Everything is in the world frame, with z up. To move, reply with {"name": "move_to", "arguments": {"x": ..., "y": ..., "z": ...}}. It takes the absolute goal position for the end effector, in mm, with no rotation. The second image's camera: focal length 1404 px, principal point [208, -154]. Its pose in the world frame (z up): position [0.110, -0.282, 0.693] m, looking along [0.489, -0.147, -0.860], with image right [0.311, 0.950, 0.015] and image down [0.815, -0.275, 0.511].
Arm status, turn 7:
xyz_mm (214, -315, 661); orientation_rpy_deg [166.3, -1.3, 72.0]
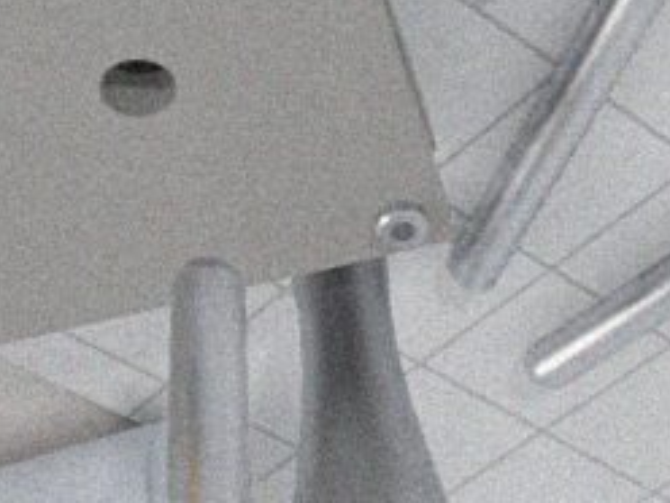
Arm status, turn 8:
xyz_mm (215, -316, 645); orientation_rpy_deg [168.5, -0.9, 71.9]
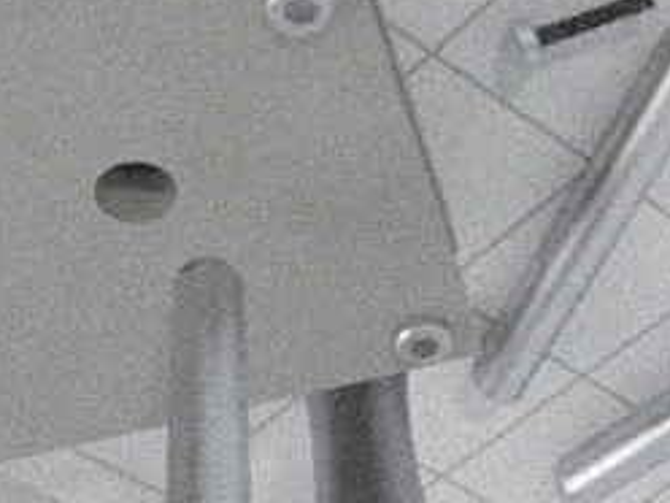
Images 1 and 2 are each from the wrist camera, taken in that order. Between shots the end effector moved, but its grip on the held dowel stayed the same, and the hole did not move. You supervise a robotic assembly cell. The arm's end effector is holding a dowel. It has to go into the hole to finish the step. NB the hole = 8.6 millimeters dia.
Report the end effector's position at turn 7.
(214, -315, 661)
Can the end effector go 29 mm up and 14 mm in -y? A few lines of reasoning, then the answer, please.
Now at (215, -316, 645)
Move by (0, -14, 29)
x: 215 + 0 = 215
y: -316 - 14 = -330
z: 645 + 29 = 674
Answer: {"name": "move_to", "arguments": {"x": 215, "y": -330, "z": 674}}
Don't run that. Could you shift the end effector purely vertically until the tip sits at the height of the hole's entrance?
{"name": "move_to", "arguments": {"x": 215, "y": -316, "z": 638}}
